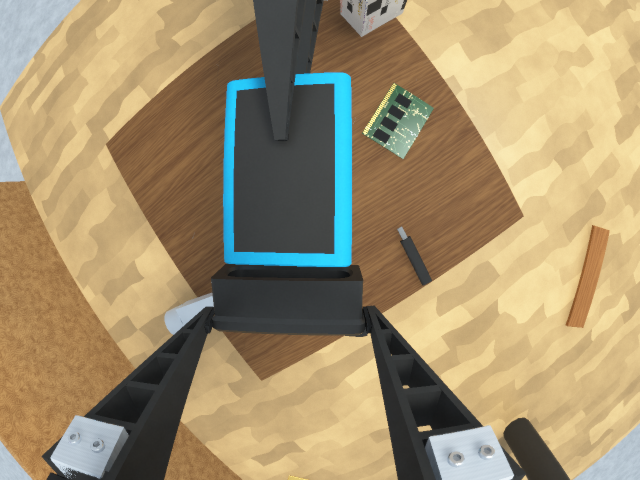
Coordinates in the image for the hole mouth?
[287, 271]
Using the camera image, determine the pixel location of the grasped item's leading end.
[286, 263]
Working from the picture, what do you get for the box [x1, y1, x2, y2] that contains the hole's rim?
[227, 266, 350, 277]
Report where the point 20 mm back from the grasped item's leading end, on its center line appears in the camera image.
[285, 212]
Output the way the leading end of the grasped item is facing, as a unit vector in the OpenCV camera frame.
[0.00, 1.00, 0.09]
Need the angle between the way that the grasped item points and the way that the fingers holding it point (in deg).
7
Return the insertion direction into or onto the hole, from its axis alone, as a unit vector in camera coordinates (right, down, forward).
[0.00, 0.98, 0.20]
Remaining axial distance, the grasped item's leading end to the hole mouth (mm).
6.2 mm
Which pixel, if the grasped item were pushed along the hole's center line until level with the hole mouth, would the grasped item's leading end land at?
[286, 278]
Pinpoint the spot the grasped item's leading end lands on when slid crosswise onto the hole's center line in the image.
[287, 257]
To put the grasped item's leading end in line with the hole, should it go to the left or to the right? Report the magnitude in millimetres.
0.6 mm right
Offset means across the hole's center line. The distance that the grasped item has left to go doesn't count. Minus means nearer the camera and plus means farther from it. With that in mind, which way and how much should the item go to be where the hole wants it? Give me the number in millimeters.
+9.0 mm
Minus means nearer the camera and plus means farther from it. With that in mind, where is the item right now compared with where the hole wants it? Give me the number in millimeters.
-9.0 mm
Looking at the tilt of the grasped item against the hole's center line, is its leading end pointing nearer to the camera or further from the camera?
nearer
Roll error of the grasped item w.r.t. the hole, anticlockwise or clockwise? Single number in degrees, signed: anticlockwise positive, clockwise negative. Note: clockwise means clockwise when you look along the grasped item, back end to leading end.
-5
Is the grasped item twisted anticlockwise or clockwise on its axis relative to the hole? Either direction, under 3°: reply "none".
clockwise
